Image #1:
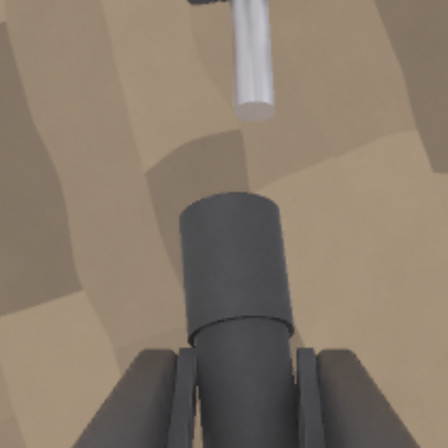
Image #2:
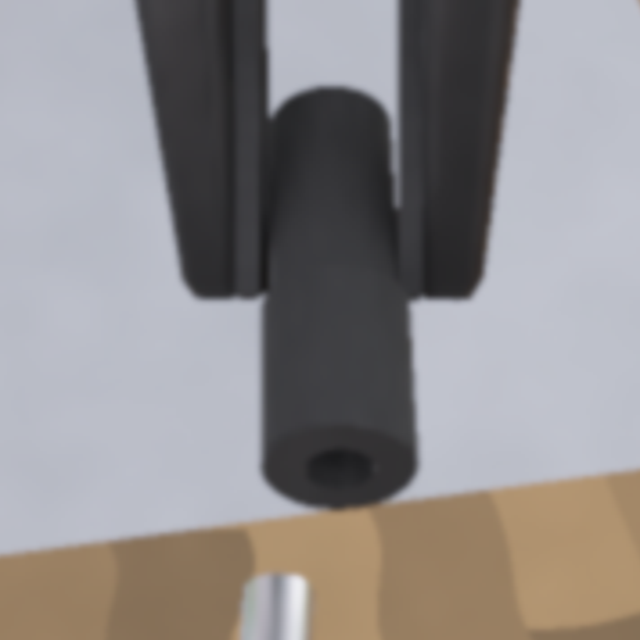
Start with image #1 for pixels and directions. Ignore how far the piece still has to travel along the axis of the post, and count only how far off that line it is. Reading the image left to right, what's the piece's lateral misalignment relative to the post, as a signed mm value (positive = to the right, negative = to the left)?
-4 mm
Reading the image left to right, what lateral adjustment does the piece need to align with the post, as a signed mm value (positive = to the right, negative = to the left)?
+4 mm
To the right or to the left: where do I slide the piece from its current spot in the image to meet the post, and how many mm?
To the right, 4 mm
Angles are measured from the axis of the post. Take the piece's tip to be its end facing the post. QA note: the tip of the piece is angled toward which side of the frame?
Left
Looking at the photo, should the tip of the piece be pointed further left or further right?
It should be pointed further right.
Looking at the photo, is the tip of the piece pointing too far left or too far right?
It's pointing too far left.
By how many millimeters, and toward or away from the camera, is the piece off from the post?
3 mm away from the camera.
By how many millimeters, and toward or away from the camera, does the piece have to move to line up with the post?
3 mm toward the camera.
